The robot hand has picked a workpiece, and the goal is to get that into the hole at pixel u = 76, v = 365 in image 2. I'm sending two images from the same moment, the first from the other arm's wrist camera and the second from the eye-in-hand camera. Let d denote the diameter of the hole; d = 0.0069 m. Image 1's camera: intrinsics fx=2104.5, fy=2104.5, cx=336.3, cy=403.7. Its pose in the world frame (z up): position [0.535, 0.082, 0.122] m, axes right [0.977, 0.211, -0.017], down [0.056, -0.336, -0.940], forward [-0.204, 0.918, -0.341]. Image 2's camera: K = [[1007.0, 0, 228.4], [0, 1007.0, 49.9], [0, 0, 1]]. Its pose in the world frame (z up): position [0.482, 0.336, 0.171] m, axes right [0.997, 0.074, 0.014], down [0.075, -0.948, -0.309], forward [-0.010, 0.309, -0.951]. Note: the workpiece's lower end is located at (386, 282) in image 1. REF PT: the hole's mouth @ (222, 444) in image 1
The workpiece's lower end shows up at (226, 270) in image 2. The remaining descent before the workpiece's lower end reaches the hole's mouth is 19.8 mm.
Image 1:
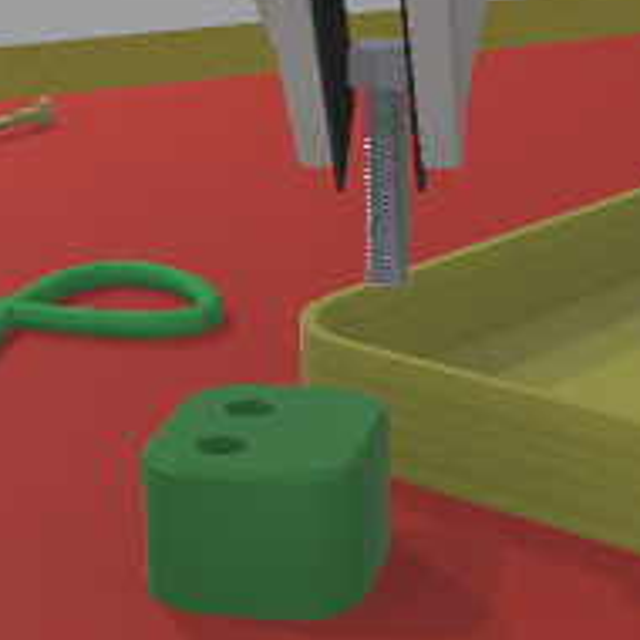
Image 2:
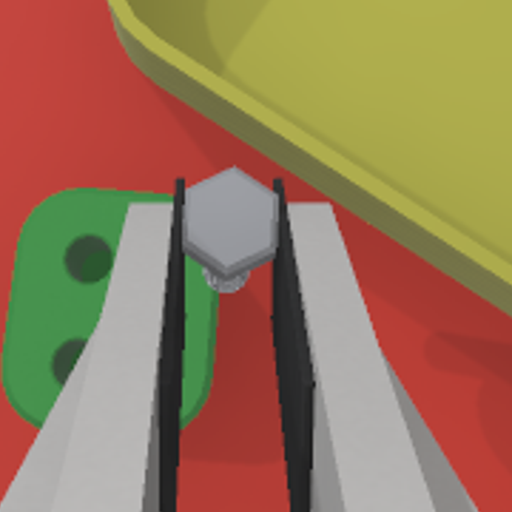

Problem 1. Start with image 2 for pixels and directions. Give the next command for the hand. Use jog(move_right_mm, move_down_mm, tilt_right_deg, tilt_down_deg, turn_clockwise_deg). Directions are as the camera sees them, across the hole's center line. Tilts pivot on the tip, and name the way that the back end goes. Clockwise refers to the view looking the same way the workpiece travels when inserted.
jog(-21.1, 11.3, 0, 3, 0)
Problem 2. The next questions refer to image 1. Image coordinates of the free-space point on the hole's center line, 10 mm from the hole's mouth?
(219, 374)
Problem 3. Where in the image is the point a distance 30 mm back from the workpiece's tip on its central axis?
(386, 58)
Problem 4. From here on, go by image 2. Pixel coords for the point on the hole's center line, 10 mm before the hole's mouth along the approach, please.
(67, 364)
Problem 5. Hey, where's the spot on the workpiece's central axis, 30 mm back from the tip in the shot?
(230, 222)
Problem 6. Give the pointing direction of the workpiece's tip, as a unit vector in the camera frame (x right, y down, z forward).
[-0.02, 0.36, 0.93]
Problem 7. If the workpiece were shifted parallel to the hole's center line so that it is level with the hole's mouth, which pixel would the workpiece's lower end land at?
(224, 284)
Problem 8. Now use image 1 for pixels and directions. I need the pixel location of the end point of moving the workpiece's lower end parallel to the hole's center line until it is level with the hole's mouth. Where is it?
(388, 420)
